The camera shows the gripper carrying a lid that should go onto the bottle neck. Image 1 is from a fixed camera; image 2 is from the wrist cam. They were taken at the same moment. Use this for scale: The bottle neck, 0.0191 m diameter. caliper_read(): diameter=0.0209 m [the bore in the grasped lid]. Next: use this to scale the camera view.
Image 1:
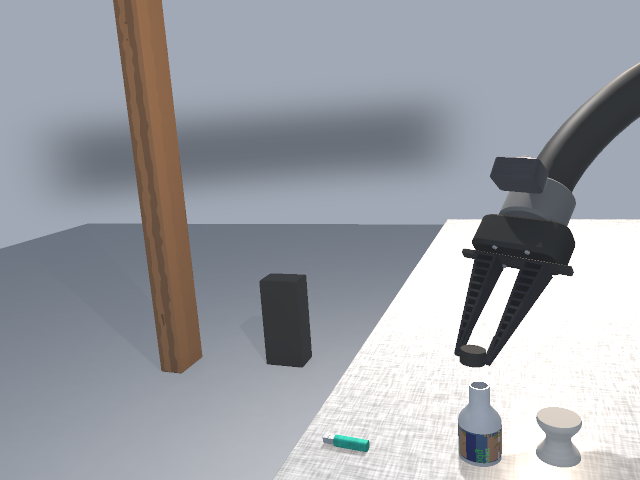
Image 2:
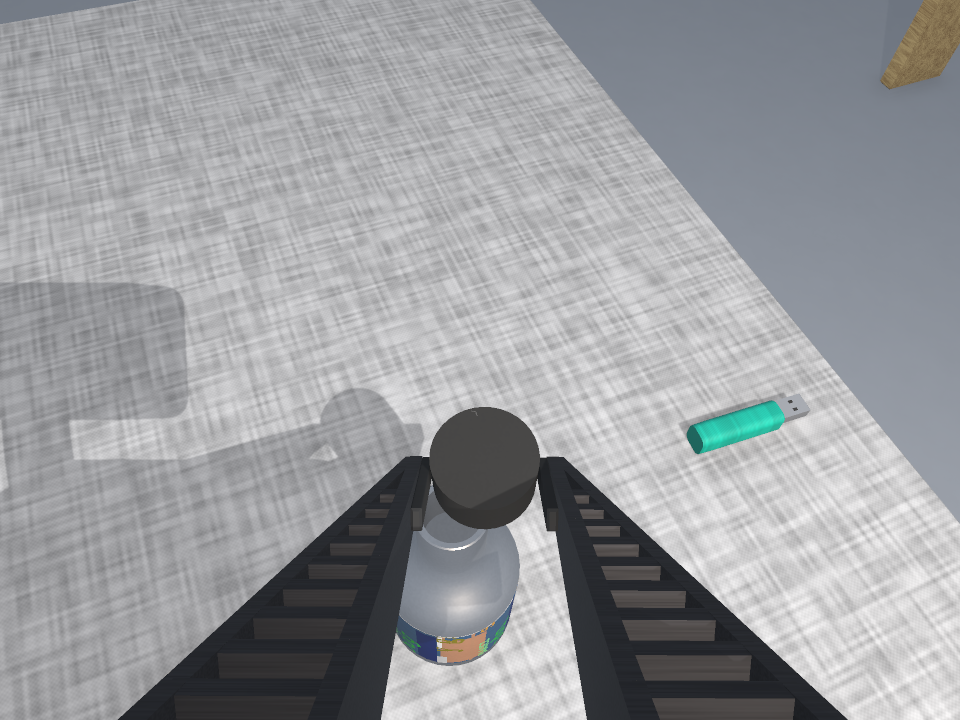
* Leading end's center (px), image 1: [472, 362]
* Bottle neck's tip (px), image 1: [479, 385]
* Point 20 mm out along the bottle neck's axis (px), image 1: [479, 365]
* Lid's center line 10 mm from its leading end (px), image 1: [472, 352]
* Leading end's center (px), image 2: [484, 479]
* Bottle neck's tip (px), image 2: [452, 513]
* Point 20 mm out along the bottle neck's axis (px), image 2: [452, 478]
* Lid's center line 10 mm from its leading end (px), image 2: [484, 462]
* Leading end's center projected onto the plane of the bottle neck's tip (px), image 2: [480, 515]
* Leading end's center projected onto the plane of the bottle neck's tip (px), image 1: [472, 382]
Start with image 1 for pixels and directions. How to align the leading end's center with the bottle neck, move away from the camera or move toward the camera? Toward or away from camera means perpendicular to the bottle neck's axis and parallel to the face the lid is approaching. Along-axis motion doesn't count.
Toward
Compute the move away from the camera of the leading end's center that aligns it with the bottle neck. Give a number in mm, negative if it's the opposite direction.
-3.8
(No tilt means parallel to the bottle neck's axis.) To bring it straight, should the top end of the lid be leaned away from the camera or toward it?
Lean it 3 degrees toward the camera.
